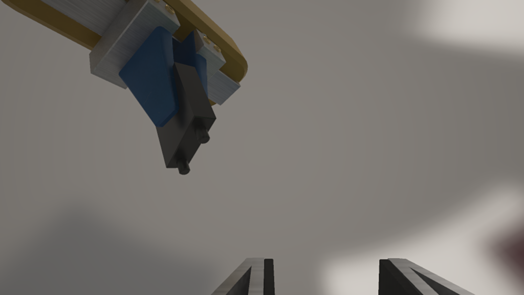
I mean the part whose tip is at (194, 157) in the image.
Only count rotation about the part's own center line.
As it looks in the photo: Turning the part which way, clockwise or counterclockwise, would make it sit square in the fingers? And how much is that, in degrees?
19° clockwise
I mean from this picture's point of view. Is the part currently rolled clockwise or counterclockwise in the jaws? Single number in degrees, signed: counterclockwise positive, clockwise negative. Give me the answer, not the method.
19
